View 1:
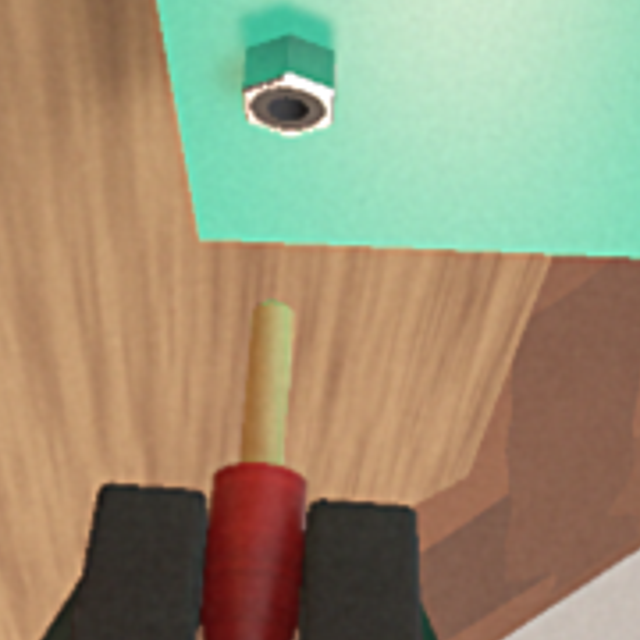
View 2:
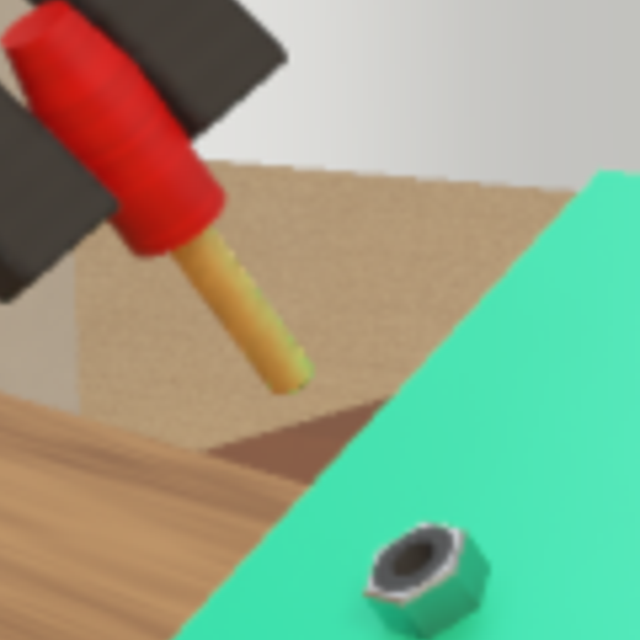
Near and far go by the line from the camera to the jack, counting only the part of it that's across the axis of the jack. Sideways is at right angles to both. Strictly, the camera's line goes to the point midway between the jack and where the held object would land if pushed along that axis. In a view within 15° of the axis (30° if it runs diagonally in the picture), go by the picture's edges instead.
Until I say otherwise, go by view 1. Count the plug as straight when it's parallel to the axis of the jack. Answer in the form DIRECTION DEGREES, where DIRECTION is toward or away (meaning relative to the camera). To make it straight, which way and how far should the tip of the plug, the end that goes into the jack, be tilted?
toward 3
